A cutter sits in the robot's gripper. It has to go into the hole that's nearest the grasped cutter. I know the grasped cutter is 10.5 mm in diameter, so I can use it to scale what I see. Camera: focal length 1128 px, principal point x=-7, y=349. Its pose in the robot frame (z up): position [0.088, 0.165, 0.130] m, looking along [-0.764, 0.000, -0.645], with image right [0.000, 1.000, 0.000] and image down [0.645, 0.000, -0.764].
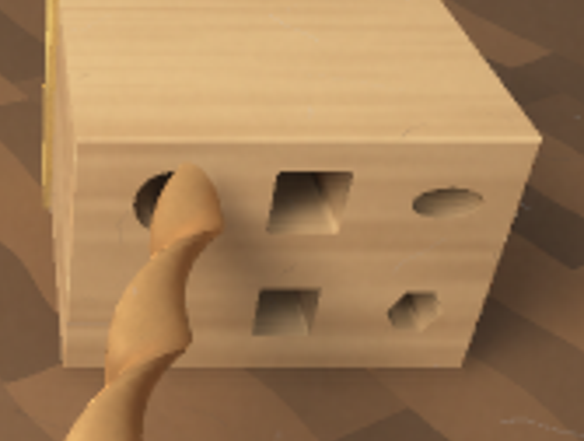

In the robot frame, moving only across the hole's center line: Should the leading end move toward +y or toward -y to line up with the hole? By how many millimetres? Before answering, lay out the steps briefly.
Move to the right ≈ -4.7 mm, along [0.00, 0.95, 0.30]
Move away from the viewer ≈ 3.5 mm, along [0.00, 0.30, -0.95]
y: -4.7 × 0.95 + 3.5 × 0.3 = -3.4 mm
Final answer: -y, 3.4 mm

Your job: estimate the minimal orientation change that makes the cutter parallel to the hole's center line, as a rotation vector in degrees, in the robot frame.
[0, -1, 18]

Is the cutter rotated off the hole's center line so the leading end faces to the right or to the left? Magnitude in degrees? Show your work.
Leading end at x=199, y=191
50 mm back along its center line: x=121, y=417
If it were straight, that would be at x=260, y=427
The difference has a component of 133.1 px to the left
At about 8.78 px/mm, that's 133.1 / 8.78 = 15.2 mm
Its back end leans asin(15.2 / 50) = 18° that way, so its leading end points to the right
Final answer: right, 18 degrees

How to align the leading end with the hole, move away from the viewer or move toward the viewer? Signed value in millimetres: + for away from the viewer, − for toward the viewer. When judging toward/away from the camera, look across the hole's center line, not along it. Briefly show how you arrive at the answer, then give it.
Leading end at x=199, y=191, hole at x=170, y=203
Gap along the axis ≈ 4.1 mm
Pushed straight in, it lands at x=195, y=176
Its miss has a component of 19.6 px toward the viewer
Scale that way ≈ 5.52 px/mm
Offset = 19.6 / 5.52 = 3.6 mm
Final answer: 3.6
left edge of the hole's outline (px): x=134, y=212
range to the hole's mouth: 17.7 cm
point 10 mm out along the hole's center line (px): x=178, y=240
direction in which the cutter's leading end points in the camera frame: [0.31, -0.63, 0.71]
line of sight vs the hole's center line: 34 degrees
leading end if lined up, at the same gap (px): x=173, y=218
